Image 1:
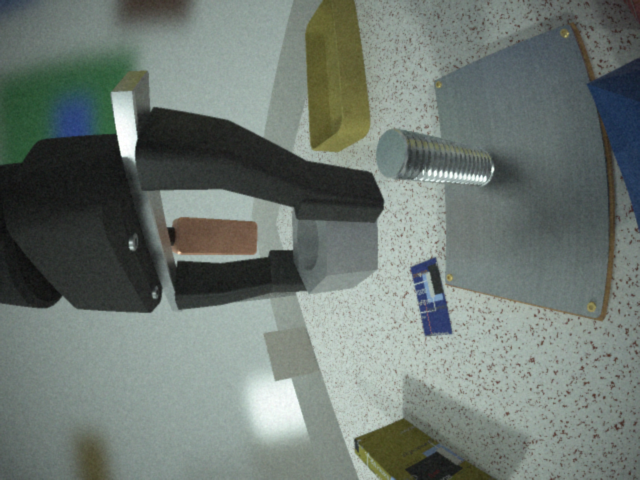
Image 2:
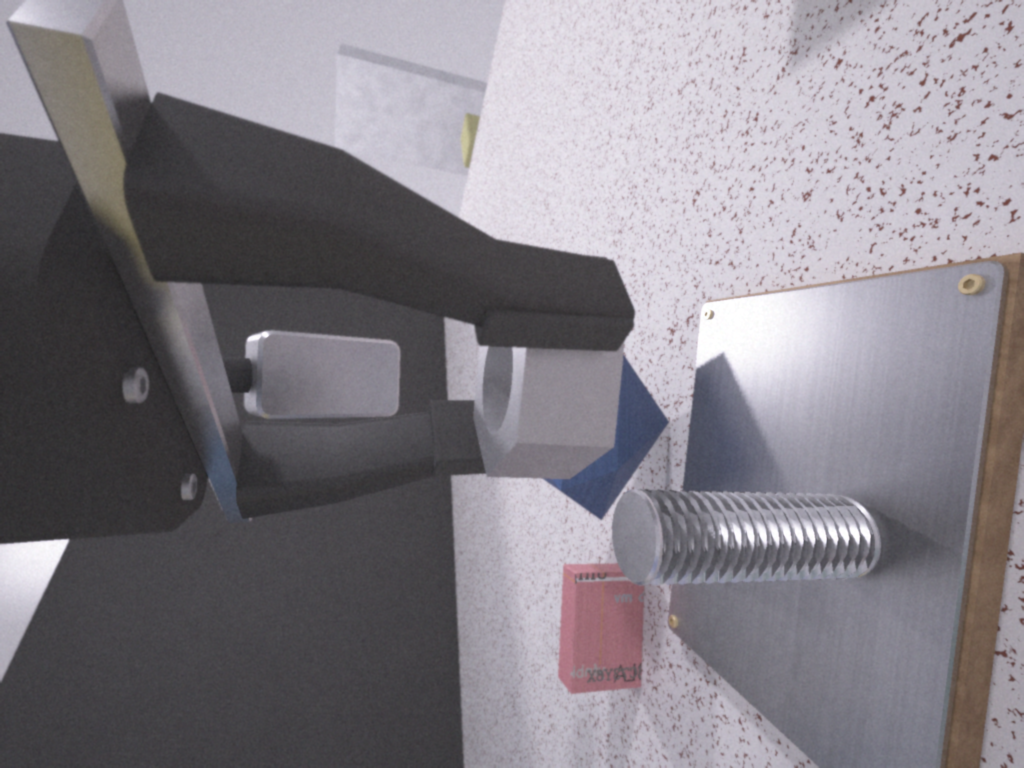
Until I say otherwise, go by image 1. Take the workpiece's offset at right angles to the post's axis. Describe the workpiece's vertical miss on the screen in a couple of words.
Too far down
